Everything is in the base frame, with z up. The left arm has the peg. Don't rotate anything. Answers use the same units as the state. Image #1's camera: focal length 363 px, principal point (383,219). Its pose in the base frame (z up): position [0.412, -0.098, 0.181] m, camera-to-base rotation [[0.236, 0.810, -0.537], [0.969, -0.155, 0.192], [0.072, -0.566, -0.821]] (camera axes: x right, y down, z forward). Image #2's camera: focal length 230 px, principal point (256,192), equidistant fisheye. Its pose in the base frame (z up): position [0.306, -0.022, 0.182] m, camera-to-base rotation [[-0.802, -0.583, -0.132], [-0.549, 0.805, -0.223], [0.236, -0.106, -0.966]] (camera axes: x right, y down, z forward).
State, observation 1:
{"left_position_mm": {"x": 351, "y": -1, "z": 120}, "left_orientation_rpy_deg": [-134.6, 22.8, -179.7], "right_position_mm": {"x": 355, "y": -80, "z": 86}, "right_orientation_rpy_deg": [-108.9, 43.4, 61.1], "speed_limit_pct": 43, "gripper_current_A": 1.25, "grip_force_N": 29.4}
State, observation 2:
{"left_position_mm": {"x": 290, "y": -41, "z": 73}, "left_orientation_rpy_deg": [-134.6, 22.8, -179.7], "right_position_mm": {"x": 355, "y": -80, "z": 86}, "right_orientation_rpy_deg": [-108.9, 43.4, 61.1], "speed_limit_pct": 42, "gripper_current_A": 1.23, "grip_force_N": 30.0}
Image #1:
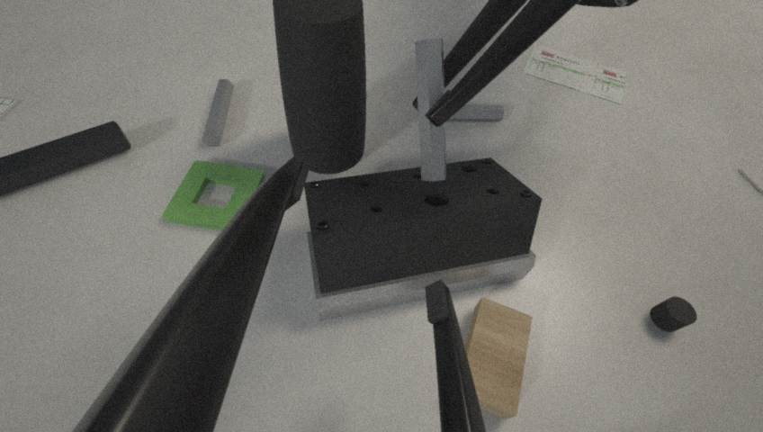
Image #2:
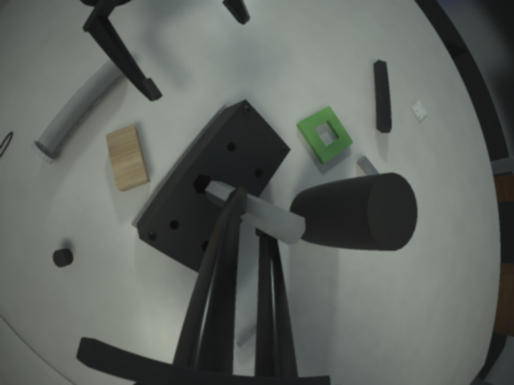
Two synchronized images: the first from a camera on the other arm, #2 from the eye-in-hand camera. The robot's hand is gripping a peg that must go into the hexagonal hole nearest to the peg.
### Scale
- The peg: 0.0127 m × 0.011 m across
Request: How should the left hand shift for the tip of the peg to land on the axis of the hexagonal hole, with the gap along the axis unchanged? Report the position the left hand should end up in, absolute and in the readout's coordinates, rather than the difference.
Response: {"x": 294, "y": -41, "z": 75}
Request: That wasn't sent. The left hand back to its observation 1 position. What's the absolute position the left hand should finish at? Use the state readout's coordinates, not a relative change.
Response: {"x": 351, "y": -1, "z": 120}
